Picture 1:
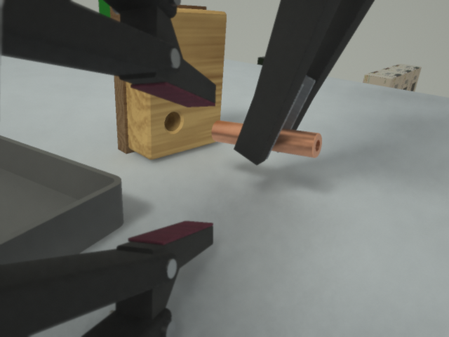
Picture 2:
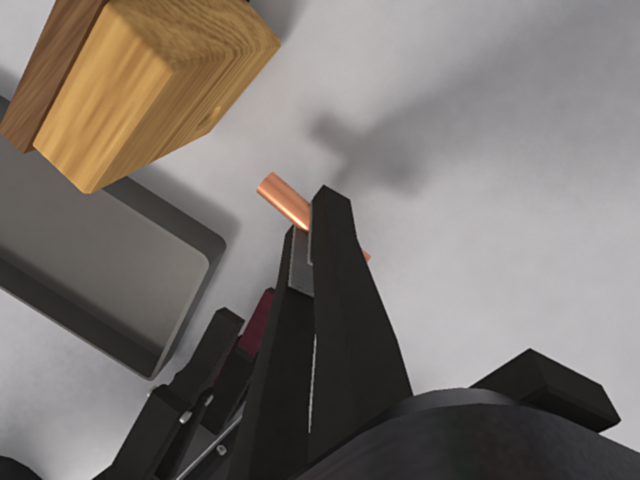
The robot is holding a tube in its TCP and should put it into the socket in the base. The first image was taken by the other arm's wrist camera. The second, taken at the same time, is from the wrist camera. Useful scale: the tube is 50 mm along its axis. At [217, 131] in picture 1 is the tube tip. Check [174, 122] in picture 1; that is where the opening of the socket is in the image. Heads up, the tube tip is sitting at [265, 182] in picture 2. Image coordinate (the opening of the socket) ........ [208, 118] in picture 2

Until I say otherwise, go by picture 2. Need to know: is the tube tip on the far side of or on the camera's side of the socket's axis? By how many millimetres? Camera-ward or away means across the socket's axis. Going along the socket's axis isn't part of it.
3.9 mm to the camera's side

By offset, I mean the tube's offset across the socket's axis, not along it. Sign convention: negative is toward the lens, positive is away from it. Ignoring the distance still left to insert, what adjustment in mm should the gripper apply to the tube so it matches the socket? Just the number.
3.9

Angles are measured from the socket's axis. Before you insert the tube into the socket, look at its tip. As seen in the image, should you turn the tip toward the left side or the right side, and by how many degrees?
The right side, 5 degrees

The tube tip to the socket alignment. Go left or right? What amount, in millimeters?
0.9 mm right

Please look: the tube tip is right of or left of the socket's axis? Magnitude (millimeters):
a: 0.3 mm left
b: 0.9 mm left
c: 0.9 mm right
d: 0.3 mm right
b

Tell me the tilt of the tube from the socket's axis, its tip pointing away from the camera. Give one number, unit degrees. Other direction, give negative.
11

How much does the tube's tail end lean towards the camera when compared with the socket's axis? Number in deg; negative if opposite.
11
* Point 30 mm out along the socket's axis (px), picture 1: [212, 137]
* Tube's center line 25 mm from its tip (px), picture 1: [263, 137]
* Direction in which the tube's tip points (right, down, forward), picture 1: [-0.82, -0.17, 0.54]
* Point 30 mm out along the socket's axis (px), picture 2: [262, 176]
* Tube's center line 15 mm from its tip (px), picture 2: [294, 207]
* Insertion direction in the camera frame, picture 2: [-0.68, -0.71, -0.17]
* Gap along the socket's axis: 32.3 mm
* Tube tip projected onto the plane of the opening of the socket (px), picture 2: [204, 119]
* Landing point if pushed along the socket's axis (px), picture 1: [176, 114]

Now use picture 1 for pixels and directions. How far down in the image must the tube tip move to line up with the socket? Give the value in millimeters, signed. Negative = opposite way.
4.0

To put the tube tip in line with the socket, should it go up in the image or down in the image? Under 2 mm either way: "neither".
Down
